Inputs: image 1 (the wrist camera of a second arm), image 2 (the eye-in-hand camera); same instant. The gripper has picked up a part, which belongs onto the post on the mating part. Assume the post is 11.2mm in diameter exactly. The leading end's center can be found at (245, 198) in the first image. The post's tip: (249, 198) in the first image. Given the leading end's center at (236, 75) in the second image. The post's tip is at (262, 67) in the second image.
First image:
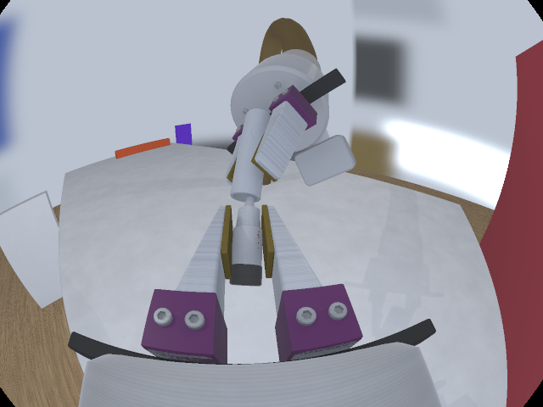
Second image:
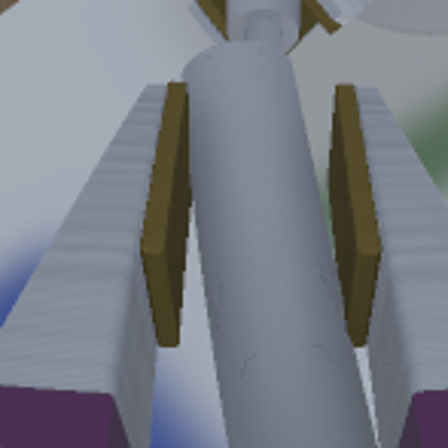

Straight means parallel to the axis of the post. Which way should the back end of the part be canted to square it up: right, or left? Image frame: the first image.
It should be canted left.

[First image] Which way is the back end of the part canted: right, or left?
It's canted right.

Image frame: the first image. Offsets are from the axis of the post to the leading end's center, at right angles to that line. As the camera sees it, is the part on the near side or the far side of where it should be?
the far side

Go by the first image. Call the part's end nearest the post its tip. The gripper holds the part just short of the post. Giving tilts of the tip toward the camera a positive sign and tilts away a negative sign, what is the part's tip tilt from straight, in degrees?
-8°

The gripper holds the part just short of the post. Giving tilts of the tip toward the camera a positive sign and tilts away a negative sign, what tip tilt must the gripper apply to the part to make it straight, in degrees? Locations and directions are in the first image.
+8°

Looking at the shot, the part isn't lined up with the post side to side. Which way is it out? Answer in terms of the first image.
Left

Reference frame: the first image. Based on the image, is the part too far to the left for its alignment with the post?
Yes

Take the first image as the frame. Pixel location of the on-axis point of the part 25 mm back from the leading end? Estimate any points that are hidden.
(251, 154)

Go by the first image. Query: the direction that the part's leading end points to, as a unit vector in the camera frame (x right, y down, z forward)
[-0.10, 0.95, -0.31]

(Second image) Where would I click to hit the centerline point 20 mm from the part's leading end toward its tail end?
(257, 208)

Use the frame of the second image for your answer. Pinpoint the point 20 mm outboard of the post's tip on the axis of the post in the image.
(261, 197)

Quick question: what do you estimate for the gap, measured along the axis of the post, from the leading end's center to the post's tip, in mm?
1.3 mm

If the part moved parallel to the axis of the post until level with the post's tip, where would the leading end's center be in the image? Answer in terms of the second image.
(237, 68)

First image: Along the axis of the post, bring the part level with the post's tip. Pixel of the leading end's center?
(245, 200)
